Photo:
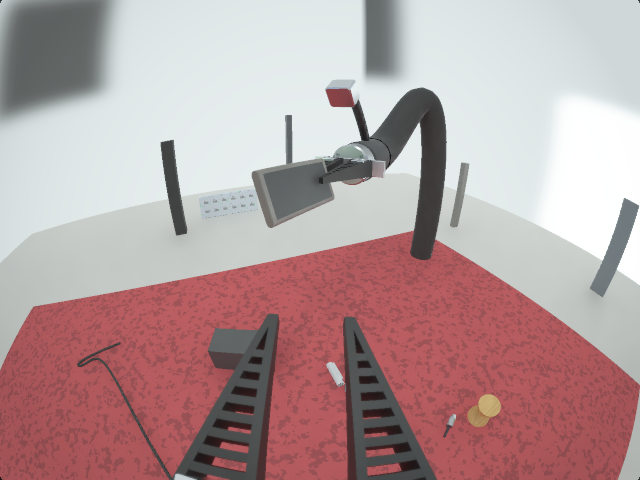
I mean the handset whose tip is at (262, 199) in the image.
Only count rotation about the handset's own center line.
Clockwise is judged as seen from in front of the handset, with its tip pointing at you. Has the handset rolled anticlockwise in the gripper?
Yes
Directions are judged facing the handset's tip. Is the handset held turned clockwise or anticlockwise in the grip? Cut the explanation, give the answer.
Anticlockwise
